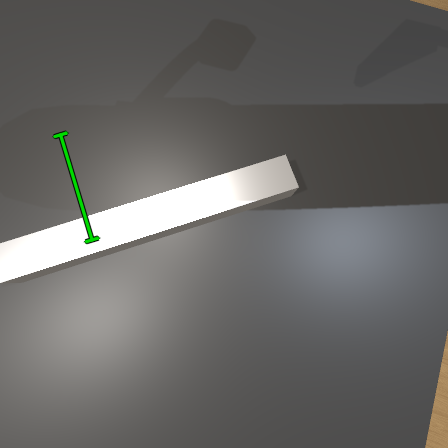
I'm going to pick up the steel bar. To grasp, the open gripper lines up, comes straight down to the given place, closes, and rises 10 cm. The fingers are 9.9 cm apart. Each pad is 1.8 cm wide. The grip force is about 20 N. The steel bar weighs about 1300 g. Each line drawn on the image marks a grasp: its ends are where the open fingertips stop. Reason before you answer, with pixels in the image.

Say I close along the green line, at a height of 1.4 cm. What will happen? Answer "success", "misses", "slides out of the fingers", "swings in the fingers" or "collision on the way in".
Open fingertips: [60, 134] and [92, 239]
Way in: a finger hits the steel bar at [73, 243].
Answer: collision on the way in
